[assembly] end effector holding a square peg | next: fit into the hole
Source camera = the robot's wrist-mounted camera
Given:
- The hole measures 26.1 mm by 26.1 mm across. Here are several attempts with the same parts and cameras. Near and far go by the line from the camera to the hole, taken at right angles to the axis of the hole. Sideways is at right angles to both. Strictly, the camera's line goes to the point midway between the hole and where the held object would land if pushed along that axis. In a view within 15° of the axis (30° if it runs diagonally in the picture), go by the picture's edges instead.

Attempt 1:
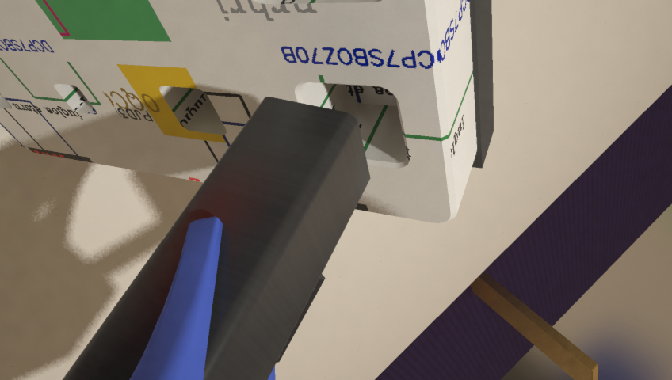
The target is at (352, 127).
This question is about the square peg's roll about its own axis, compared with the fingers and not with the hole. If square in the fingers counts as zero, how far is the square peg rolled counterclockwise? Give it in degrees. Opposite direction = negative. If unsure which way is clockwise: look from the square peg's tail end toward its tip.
-5
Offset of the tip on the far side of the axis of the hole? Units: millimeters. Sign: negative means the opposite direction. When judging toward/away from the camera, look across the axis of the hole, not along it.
-9
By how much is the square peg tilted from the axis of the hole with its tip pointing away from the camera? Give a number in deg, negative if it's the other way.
-4
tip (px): (318, 141)

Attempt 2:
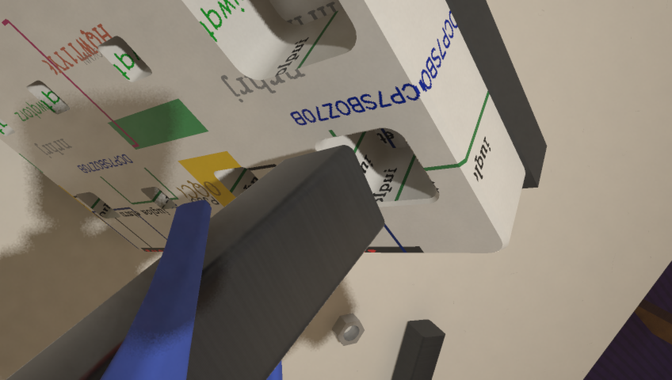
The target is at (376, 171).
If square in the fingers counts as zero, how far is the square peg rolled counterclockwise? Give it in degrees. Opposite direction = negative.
22
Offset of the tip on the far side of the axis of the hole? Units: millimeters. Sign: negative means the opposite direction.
-2
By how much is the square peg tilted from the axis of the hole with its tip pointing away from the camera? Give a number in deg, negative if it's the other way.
16
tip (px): (331, 193)

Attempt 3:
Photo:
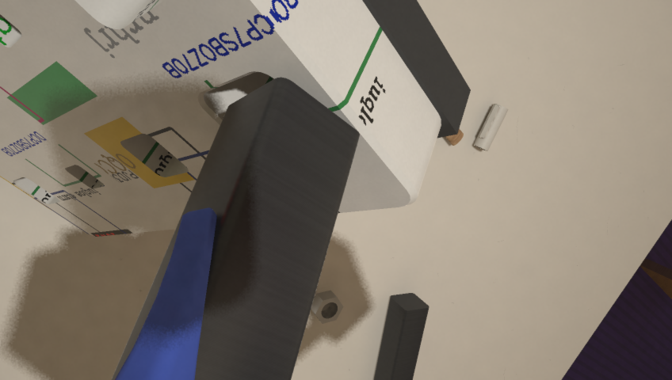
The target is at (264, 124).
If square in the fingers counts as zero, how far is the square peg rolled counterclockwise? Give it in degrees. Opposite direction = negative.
30
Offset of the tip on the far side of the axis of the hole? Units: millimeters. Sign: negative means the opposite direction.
-12
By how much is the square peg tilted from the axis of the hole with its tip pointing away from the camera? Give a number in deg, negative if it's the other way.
-4
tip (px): (292, 121)

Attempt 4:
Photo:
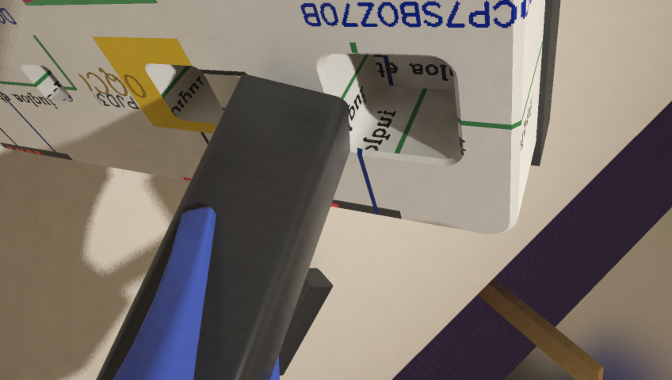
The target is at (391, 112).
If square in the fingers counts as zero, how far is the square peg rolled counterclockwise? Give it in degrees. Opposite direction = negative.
-16
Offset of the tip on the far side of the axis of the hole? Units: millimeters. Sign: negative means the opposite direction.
12
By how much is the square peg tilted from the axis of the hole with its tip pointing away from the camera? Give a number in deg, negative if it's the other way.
-10
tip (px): (298, 116)

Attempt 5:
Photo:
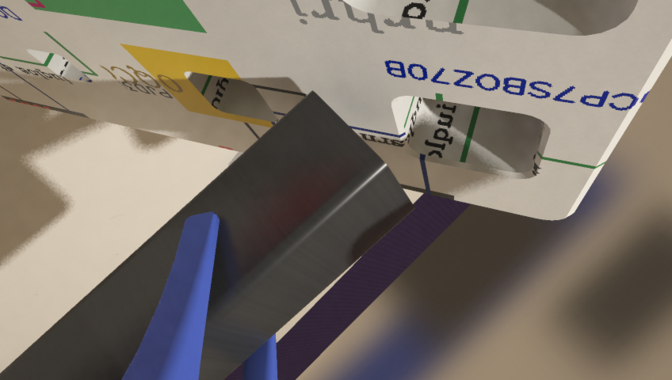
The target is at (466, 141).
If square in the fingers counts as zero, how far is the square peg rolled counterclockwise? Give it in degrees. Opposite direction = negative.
-11
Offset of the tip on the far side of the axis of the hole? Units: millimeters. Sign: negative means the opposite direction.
-2
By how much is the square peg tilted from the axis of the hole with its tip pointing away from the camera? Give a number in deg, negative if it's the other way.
-13
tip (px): (365, 151)
